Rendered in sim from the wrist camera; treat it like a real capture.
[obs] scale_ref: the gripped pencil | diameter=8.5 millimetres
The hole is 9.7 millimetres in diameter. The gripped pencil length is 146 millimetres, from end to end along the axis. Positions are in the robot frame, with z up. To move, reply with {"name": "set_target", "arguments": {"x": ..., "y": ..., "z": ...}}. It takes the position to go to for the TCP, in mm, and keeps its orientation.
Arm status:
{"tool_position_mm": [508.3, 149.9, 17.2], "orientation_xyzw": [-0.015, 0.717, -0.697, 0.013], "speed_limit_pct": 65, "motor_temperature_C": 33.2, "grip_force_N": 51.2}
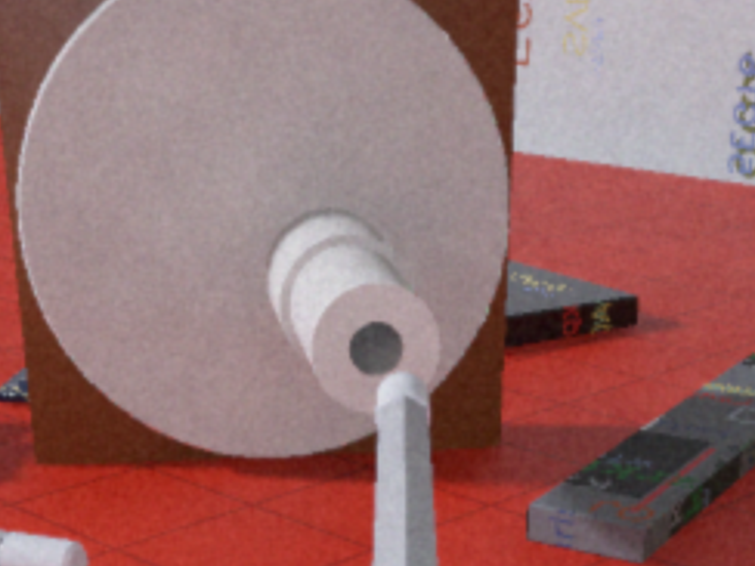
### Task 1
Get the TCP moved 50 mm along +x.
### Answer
{"name": "set_target", "arguments": {"x": 558.3, "y": 149.9, "z": 17.2}}
